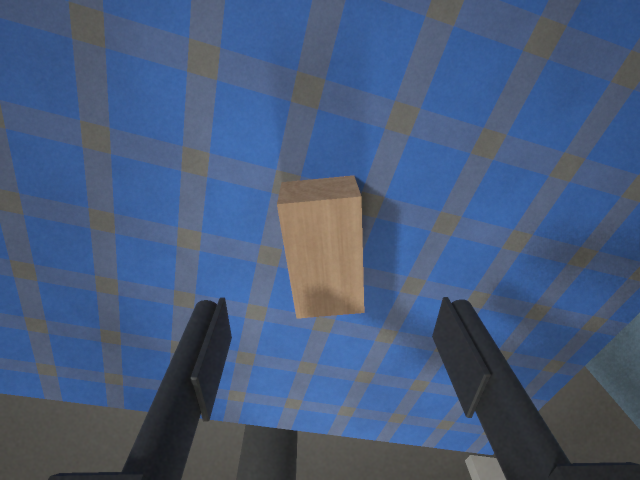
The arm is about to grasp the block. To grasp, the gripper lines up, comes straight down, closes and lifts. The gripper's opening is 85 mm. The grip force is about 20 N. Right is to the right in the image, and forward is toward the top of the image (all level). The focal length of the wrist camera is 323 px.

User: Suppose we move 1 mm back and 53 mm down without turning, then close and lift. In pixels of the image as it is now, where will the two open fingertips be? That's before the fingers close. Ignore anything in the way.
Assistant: (250, 249) and (403, 249)

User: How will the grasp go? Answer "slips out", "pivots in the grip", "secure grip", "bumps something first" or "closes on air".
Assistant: secure grip
